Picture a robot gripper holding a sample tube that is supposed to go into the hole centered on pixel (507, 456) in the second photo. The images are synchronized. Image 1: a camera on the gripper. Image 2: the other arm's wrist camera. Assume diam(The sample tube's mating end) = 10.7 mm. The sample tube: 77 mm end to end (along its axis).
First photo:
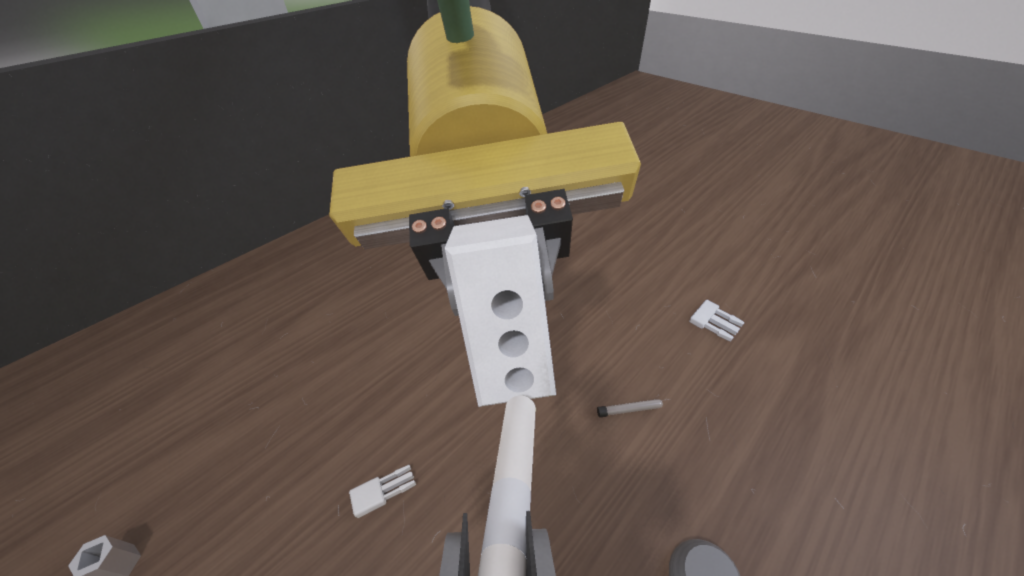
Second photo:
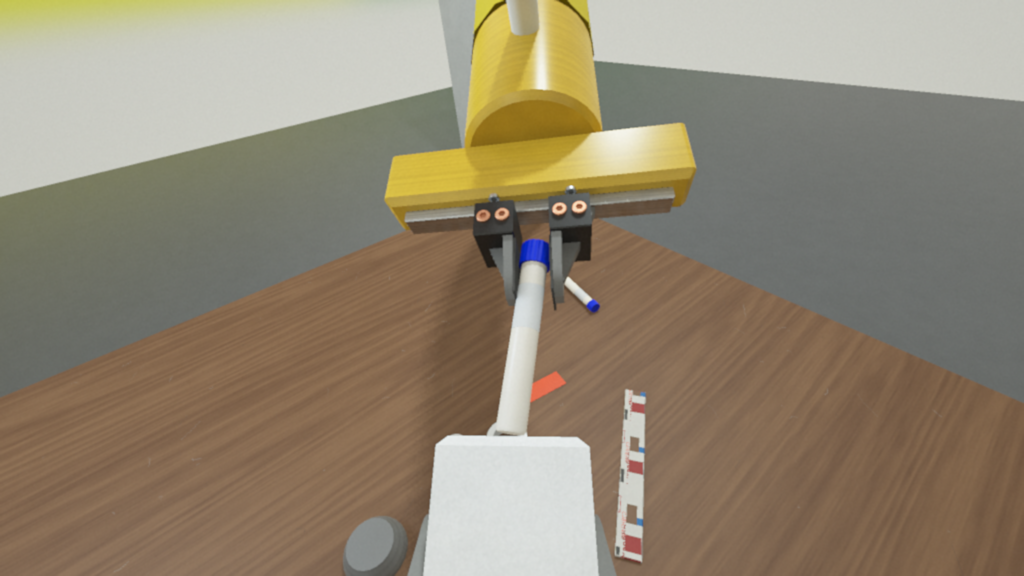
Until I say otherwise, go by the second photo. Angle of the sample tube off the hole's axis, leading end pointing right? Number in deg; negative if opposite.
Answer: -7.8
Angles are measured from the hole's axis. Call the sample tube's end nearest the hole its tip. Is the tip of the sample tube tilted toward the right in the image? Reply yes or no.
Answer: no
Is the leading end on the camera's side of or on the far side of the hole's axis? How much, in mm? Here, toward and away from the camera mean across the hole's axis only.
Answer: Far side, 6.0 mm
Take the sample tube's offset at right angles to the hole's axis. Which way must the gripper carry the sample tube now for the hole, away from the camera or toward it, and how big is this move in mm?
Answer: Toward the camera, 6.0 mm.
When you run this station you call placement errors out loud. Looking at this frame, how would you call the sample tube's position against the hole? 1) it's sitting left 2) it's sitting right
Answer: 2
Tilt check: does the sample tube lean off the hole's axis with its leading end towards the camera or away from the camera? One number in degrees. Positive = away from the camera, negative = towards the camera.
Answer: +1.7
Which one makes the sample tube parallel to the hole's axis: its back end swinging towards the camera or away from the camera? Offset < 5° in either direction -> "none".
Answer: none
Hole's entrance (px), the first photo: (519, 380)
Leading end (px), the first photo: (520, 406)
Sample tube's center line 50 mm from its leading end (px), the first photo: (506, 533)
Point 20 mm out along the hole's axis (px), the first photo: (523, 414)
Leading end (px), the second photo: (510, 433)
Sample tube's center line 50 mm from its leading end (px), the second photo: (529, 303)
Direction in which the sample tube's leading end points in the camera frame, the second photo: [-0.15, 0.89, -0.43]
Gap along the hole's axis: 7.9 mm
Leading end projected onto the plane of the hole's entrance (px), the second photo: (510, 457)
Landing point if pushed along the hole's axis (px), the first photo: (519, 393)
